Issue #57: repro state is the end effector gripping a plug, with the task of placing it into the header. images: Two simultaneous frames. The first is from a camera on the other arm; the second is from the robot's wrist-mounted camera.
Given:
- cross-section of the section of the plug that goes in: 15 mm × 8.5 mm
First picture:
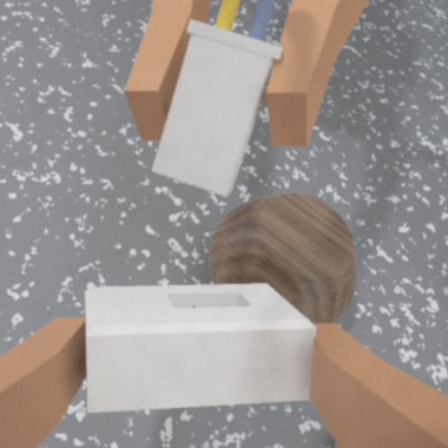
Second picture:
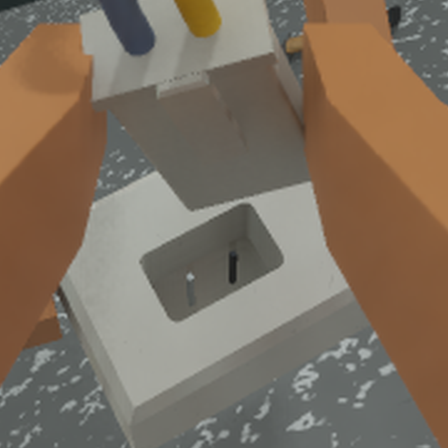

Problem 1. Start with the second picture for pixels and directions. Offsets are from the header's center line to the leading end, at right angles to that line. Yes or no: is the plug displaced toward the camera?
No
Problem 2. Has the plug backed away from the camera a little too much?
Yes
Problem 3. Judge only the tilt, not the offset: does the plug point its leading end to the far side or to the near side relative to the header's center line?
far side
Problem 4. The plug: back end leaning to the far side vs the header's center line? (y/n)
no
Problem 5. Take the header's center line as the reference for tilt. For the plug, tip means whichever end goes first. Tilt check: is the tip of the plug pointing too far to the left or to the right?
right
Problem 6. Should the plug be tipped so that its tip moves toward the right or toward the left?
Its tip should move toward the left.
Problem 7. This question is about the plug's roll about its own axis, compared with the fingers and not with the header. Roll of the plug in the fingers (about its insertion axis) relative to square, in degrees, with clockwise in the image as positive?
-9°
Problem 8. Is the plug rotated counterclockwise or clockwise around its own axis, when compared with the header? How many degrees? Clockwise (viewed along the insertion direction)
clockwise, 21°
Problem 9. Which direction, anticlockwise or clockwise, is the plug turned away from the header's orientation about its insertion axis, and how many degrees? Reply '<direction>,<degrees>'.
clockwise,21
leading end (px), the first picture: (192, 182)
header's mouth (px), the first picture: (208, 299)
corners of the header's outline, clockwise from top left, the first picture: (167, 293), (239, 292), (252, 306), (174, 308)
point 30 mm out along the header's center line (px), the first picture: (215, 149)
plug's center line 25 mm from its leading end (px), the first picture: (234, 48)
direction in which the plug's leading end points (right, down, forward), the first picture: [-0.29, 0.91, 0.30]
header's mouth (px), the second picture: (211, 260)
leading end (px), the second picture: (249, 158)
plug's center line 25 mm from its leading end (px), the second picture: (179, 44)
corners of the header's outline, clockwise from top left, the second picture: (136, 258), (248, 199), (288, 262), (172, 325)
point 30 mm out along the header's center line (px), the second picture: (212, 147)
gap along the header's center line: 24 mm
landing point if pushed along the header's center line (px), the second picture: (244, 245)
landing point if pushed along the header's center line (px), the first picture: (187, 299)
